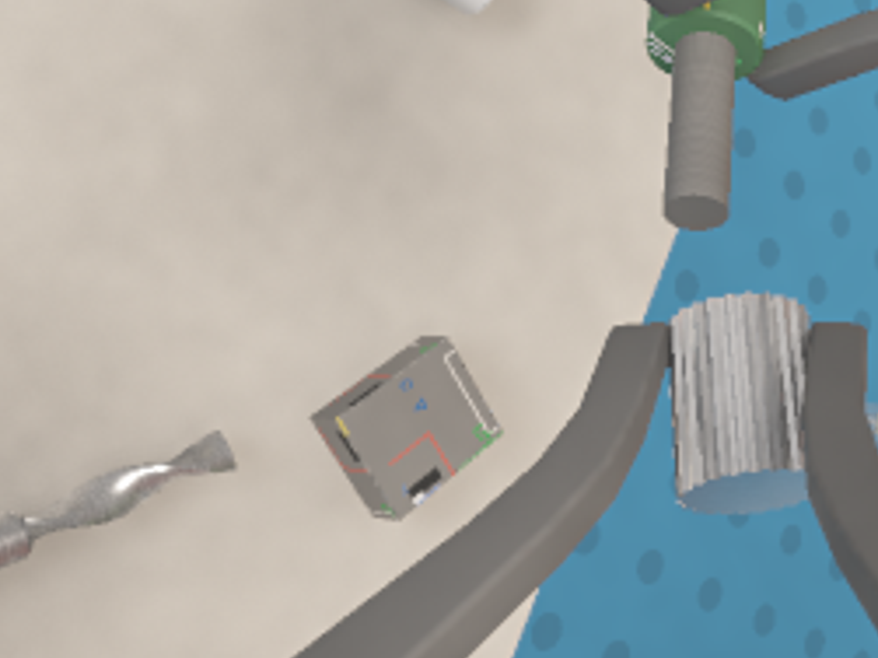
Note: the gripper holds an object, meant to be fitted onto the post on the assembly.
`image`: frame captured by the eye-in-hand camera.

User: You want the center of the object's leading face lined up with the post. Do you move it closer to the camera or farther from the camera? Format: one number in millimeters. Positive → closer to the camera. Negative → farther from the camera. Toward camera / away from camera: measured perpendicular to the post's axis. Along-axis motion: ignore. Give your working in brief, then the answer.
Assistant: Leading end at [738, 322], post at [695, 213]
Gap along the axis ≈ 12.2 mm
Pushed straight on, it lands at [741, 234]
Its miss has a component of 19.7 px farther from the camera
Scale that way ≈ 4.36 px/mm
Offset = 19.7 / 4.36 = 4.5 mm
Answer: 4.5
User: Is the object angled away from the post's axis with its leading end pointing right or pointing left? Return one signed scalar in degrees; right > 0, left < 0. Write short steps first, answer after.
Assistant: Leading end at [738, 322]
20 mm back along its center line: [753, 488]
If it were straight, that would be at [732, 485]
The difference has a component of 20.7 px right
At about 9.16 px/mm, that's 20.7 / 9.16 = 2.3 mm
Its tail end leans asin(2.3 / 20) = 7° that way, so its leading end points left
Answer: -7
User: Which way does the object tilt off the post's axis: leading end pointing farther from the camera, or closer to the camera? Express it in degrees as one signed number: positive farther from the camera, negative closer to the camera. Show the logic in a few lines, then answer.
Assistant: If it were straight, the object would be seen about 62° from end-on
It's seen about 67° from end-on
Its tail end leans 67 - 62 = 5° farther from the camera, so its leading end points closer to the camera
Answer: -5
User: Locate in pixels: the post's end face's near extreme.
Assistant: [696, 195]
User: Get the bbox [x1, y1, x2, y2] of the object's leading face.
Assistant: [672, 294, 803, 348]
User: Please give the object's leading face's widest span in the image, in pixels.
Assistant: 132 px
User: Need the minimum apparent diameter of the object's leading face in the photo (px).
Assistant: 52 px
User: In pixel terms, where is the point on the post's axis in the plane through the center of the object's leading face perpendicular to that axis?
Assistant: [690, 302]
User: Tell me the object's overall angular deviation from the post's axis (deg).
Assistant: 8°
